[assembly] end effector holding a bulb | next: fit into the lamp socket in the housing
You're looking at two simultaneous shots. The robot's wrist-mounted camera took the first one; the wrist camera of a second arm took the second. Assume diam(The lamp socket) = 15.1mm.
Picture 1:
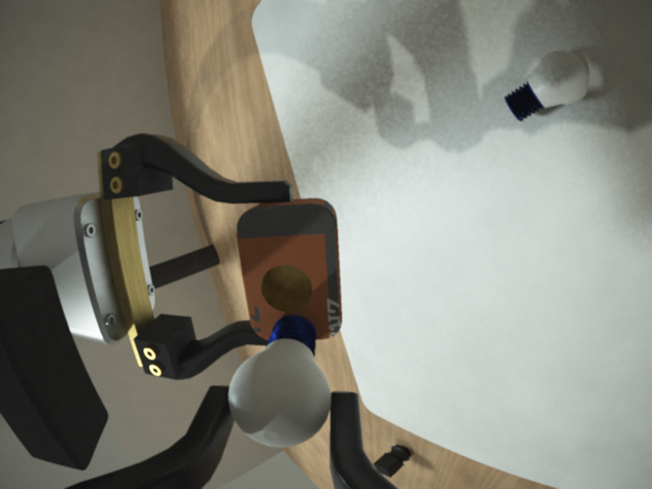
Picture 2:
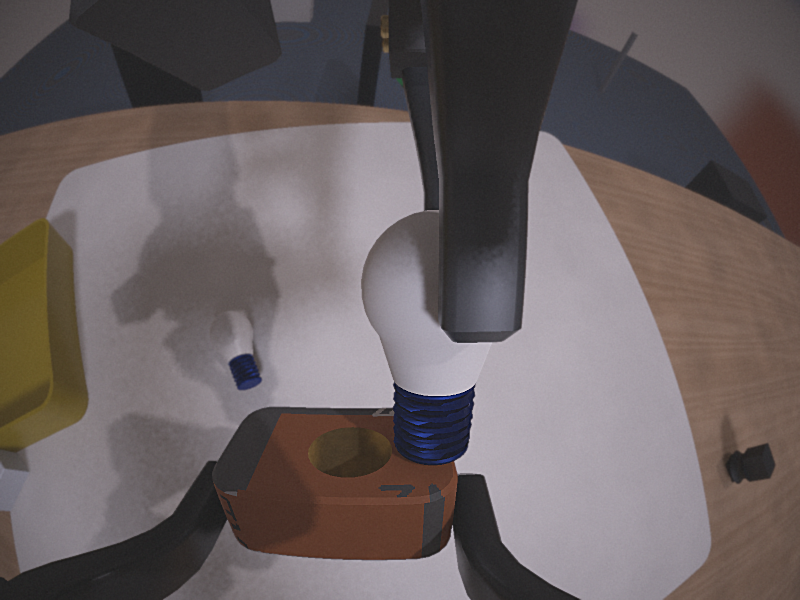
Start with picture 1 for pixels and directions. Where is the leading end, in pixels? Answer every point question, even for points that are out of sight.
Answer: (294, 333)
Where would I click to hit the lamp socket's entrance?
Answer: (286, 289)
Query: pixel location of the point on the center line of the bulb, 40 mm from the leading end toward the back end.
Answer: (271, 434)
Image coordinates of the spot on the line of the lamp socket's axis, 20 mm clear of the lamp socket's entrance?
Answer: (273, 323)
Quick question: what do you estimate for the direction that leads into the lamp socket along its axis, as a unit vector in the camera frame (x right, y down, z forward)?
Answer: [0.02, -0.25, 0.97]
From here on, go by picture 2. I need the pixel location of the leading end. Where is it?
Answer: (431, 443)
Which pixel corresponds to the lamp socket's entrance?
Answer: (349, 450)
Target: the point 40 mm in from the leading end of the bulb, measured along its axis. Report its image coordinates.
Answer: (438, 213)
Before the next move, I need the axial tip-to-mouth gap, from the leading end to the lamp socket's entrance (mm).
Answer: 0.5 mm
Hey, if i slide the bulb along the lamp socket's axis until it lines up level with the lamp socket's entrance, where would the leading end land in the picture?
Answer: (431, 445)
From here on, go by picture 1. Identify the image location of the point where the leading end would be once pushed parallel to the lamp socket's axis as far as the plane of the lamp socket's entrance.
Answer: (294, 332)
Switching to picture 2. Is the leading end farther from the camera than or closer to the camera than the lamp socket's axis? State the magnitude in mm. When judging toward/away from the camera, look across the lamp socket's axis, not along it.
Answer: farther, 1.0 mm
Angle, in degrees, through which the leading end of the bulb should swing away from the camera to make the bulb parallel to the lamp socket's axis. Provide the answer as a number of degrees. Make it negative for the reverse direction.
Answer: 0
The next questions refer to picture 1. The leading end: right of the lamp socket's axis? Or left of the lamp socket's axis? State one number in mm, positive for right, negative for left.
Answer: 6.0
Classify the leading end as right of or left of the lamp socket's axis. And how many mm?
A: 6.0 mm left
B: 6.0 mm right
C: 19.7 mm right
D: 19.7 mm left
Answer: B
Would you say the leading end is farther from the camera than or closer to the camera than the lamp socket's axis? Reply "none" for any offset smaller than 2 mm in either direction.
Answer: farther
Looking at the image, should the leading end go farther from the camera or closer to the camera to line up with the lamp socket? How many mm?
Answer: closer, 13.5 mm
